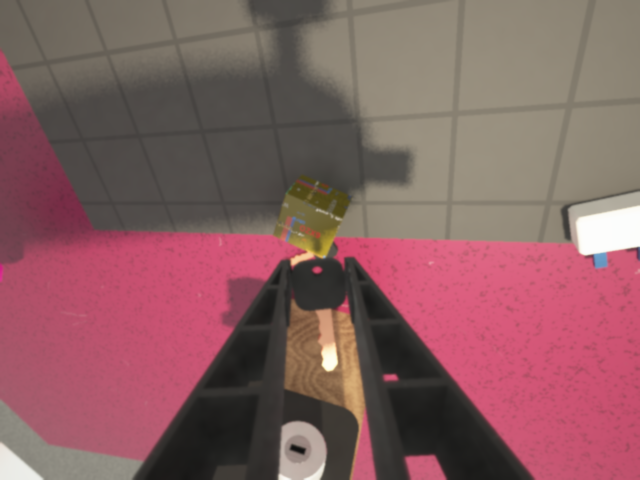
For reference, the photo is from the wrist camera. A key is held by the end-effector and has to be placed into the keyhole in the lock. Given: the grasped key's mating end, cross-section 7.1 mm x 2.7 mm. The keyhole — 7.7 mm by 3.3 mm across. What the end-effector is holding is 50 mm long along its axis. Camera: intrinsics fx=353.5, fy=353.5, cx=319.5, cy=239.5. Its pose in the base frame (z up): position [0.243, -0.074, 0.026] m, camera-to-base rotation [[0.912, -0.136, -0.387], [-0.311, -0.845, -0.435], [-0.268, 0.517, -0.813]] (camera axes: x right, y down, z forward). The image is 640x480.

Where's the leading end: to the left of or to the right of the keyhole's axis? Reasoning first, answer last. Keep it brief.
Leading end at (329, 368), keyhole at (297, 449)
Gap along the axis ≈ 48.7 mm
Pushed straight in, it lands at (319, 427)
Its miss has a component of 18.6 px to the right
Scale that way ≈ 2.01 px/mm
Offset = 18.6 / 2.01 = 9.3 mm
Answer: Right
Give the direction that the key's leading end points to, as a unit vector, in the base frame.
[-0.14, -0.96, 0.23]
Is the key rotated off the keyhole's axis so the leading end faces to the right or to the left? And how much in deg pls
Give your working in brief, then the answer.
Leading end at (329, 368)
50 mm back along its center line: (316, 260)
If it were straight, that would be at (344, 280)
The difference has a component of 30.7 px to the left
At about 2.67 px/mm, that's 30.7 / 2.67 = 11.5 mm
Its tail end leans asin(11.5 / 50) = 13° that way, so its leading end points to the right
Answer: Right, 13°
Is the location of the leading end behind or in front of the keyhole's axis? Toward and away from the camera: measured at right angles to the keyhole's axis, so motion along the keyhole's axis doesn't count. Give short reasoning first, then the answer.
Leading end at (329, 368), keyhole at (297, 449)
Gap along the axis ≈ 48.7 mm
Pushed straight in, it lands at (319, 427)
Its miss has a component of 24.5 px away from the viewer
Scale that way ≈ 2.05 px/mm
Offset = 24.5 / 2.05 = 12.0 mm
Answer: Behind
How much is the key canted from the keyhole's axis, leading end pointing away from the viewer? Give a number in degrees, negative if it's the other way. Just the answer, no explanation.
-16
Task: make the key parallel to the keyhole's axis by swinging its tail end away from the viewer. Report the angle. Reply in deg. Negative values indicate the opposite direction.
-16
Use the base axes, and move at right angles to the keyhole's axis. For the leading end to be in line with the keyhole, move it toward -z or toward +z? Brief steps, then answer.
Move to the right ≈ -9.2 mm, along [0.90, -0.40, -0.16]
Move away from the viewer ≈ -12.0 mm, along [-0.14, 0.06, -0.99]
z: -9.2 × -0.16 + -12.0 × -0.99 = 13.4 mm
Answer: +z
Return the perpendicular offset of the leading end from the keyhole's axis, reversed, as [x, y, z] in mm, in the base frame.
[-6.6, 3.0, 13.2]
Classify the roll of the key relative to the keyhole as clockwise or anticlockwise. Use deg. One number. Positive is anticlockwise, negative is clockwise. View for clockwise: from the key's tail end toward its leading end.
17
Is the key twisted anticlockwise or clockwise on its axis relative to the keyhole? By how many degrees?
Anticlockwise, 17°
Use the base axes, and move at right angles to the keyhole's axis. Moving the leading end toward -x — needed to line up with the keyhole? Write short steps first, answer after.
Move to the right ≈ -9.2 mm, along [0.90, -0.40, -0.16]
Move away from the viewer ≈ -12.0 mm, along [-0.14, 0.06, -0.99]
x: -9.2 × 0.9 + -12.0 × -0.14 = -6.6 mm
Answer: Yes
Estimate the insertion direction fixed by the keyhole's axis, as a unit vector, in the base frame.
[-0.41, -0.91, 0.00]
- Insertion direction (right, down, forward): [-0.09, 0.83, 0.56]
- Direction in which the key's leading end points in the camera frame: [0.11, 0.95, 0.29]
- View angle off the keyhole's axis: 26°
